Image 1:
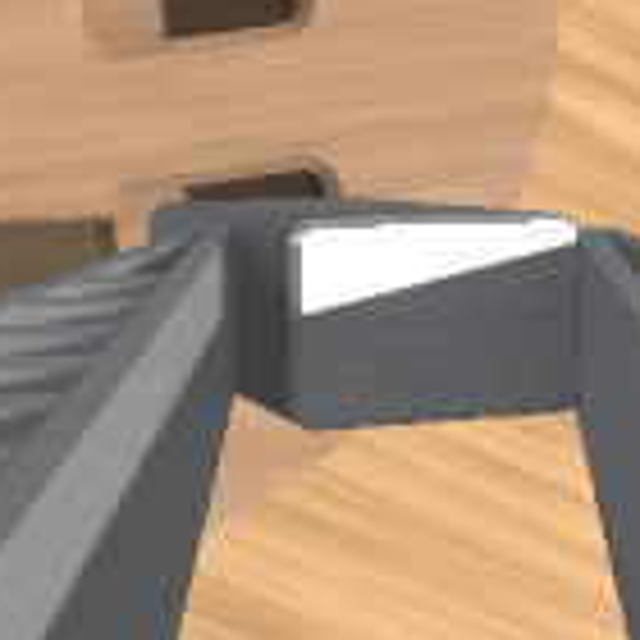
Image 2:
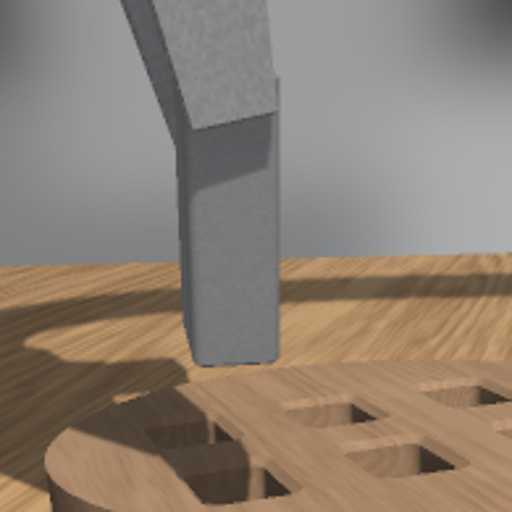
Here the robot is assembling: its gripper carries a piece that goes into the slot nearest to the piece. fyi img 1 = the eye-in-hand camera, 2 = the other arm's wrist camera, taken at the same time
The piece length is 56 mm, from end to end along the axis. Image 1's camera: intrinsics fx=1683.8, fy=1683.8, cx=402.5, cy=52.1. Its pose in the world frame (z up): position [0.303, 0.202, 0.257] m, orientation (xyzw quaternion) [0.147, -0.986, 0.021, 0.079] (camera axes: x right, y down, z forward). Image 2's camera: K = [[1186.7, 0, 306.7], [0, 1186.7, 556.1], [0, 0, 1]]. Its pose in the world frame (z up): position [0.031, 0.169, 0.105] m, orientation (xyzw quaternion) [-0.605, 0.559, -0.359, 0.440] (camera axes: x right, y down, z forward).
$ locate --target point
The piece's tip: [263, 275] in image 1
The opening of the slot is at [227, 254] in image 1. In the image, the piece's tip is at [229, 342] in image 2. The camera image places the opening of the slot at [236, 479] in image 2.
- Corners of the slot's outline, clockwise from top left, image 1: [108, 198], [324, 167], [343, 309], [128, 344]
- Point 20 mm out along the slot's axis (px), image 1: [236, 270]
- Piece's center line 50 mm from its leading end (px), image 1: [418, 312]
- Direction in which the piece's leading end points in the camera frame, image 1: [-0.36, 0.06, 0.93]
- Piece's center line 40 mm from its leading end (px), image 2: [225, 150]
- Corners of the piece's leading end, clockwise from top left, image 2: [185, 322], [257, 319], [276, 363], [198, 367]
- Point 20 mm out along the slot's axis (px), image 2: [229, 392]
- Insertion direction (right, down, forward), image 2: [0.06, 0.93, 0.36]
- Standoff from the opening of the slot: 31 mm
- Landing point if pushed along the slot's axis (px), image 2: [240, 481]
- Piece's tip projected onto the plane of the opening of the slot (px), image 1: [244, 249]
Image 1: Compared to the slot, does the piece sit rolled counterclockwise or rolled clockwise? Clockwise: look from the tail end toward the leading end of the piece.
Clockwise
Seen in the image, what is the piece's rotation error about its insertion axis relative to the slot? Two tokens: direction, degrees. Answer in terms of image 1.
clockwise 8
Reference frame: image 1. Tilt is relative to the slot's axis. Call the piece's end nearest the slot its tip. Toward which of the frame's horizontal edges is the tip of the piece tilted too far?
Toward the bottom edge
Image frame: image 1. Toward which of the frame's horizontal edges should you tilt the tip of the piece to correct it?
Toward the top edge
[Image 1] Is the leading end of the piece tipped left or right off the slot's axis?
Left
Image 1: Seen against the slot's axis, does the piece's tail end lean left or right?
Right
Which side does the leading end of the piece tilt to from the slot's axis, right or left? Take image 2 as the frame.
Left
